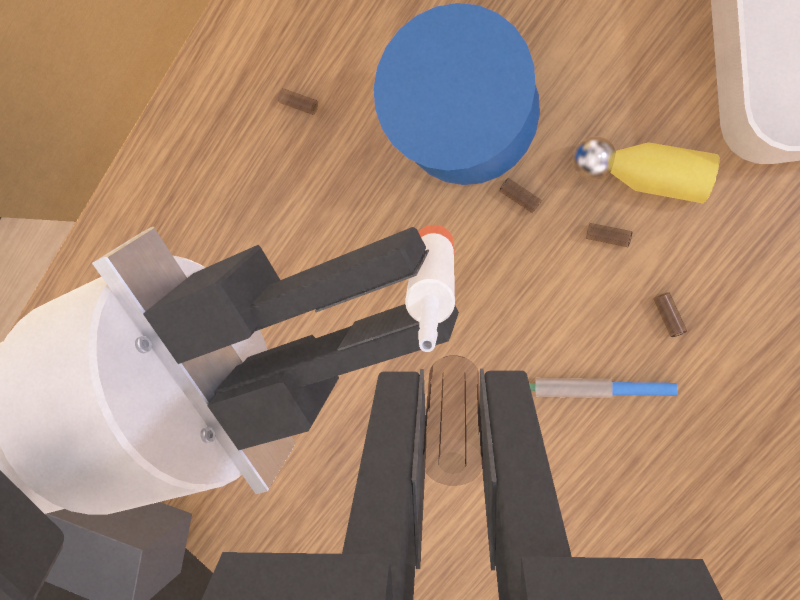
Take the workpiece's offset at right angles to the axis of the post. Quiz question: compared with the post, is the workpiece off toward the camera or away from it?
Away from it
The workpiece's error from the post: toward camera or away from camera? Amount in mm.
Away from camera, 2.4 mm.
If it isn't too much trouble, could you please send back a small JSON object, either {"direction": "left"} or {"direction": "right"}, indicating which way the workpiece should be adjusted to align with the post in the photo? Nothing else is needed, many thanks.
{"direction": "left"}
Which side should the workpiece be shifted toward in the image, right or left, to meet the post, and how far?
Left, 5.6 mm
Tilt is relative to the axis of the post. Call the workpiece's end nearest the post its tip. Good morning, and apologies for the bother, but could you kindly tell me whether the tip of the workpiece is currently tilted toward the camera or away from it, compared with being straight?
Toward
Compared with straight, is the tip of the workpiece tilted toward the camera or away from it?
The tip is tilted 4° toward the camera.
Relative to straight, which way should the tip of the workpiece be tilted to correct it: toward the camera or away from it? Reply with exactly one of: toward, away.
away
